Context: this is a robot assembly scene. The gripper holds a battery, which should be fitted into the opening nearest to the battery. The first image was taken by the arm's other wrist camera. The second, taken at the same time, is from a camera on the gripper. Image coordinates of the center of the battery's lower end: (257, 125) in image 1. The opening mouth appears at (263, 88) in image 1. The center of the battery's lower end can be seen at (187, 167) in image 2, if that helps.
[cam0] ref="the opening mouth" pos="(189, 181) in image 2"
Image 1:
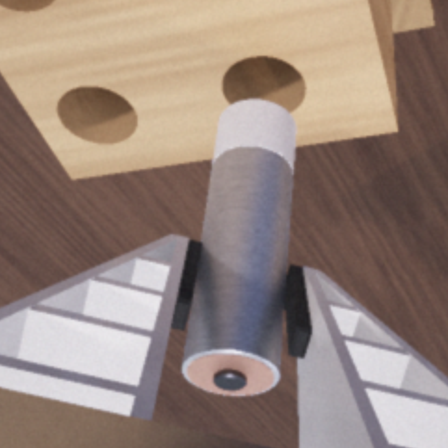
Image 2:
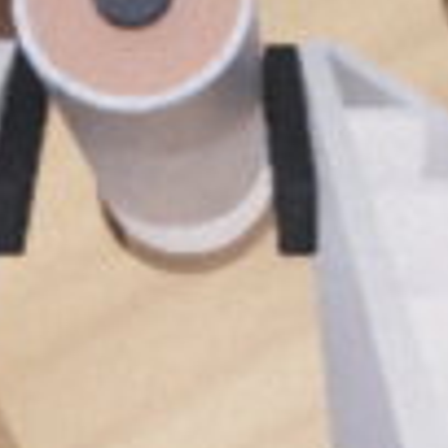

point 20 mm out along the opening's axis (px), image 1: (256, 164)
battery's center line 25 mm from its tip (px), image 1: (245, 236)
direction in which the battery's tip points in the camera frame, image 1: [0.06, -0.77, 0.64]
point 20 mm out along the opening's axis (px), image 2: (172, 140)
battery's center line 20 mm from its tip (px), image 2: (170, 110)
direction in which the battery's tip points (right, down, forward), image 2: [0.04, 0.35, 0.93]
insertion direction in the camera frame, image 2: [0.04, 0.32, 0.95]
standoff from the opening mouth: 10.9 mm
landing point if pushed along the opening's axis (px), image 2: (195, 188)
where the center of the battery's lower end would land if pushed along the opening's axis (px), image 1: (261, 85)

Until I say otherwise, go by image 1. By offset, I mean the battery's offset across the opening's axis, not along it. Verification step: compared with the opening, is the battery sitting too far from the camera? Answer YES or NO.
NO

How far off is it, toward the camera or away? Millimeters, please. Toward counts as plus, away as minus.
+0.7 mm

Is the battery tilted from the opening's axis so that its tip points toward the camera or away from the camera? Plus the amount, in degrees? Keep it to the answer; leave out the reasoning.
2 degrees toward

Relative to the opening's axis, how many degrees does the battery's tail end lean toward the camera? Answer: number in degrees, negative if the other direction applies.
-2

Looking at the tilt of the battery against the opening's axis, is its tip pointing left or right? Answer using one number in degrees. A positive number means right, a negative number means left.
0

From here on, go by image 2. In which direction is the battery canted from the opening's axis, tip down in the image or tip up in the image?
down

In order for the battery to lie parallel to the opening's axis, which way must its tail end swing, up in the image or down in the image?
down
